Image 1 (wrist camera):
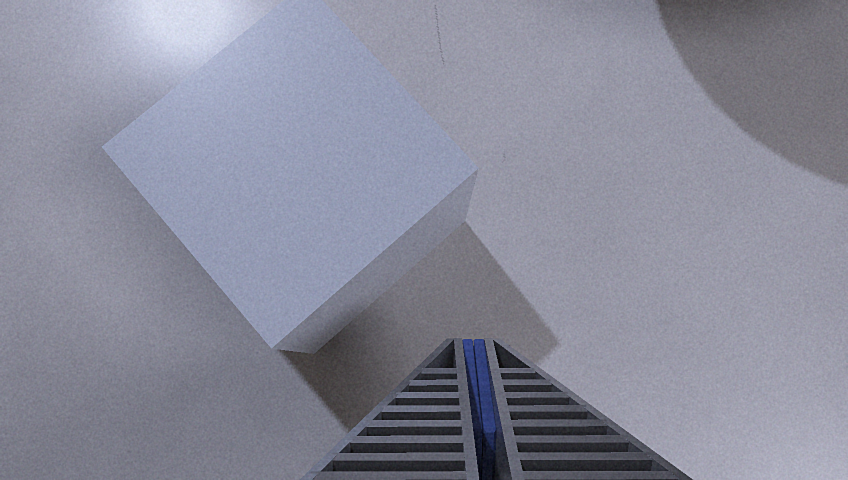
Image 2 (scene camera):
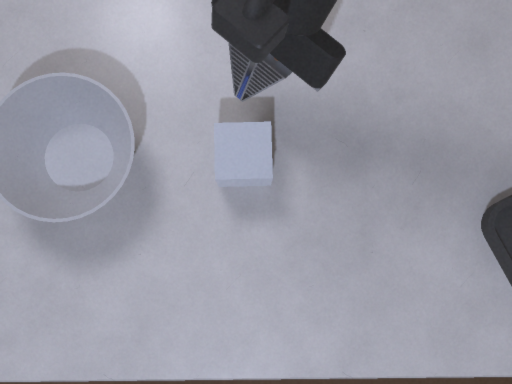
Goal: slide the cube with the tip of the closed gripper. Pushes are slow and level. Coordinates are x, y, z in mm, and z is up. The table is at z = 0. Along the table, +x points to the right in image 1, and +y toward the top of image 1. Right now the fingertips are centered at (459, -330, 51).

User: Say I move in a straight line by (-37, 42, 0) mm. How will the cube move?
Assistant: It slides along with almost no turn.
